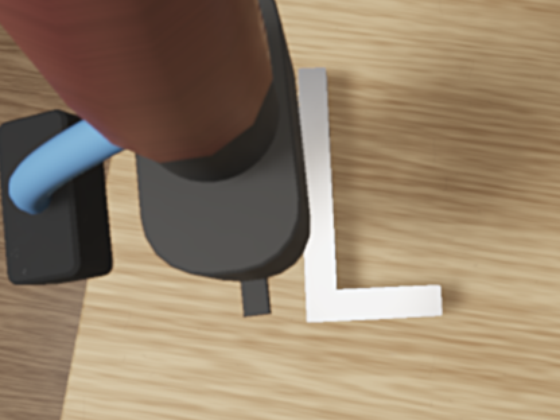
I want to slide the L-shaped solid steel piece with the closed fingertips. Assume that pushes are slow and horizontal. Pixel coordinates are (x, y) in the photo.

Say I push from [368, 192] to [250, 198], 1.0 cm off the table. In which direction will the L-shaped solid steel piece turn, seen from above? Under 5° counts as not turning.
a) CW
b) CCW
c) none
b
